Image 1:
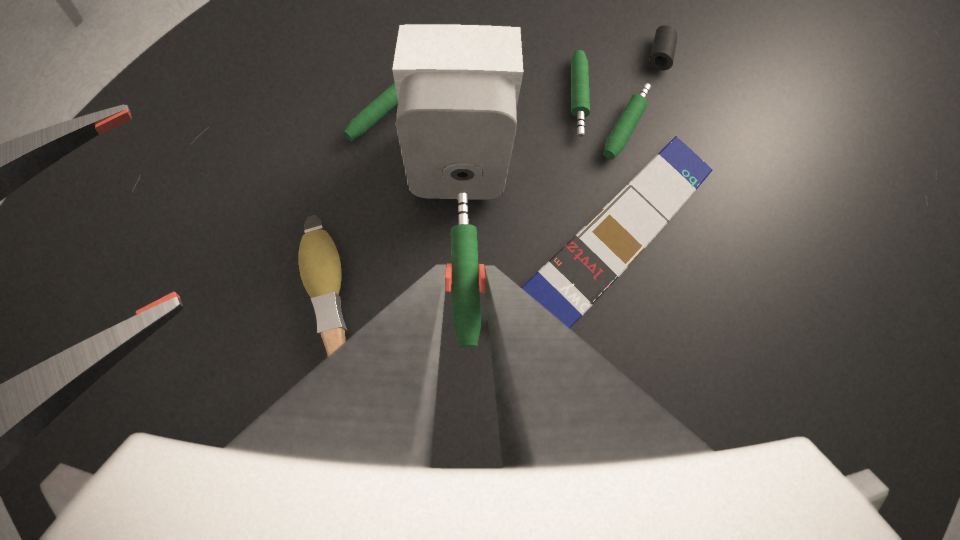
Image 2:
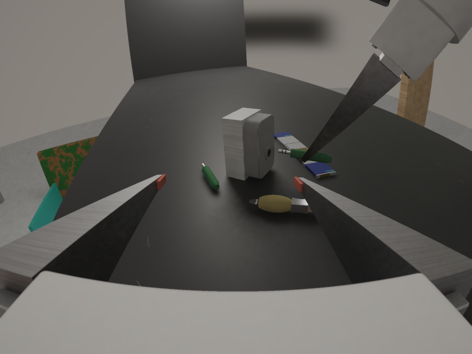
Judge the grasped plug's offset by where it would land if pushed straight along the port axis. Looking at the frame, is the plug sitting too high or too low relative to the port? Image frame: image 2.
Too high

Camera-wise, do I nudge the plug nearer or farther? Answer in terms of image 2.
farther

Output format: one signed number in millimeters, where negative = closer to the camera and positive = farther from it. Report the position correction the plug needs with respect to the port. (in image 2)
1.7

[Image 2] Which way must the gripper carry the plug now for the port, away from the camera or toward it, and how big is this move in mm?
Away from the camera, 1.7 mm.

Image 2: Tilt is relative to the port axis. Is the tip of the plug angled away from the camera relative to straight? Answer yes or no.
no

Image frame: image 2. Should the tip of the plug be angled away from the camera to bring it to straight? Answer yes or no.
yes

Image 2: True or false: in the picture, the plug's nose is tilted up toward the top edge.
False
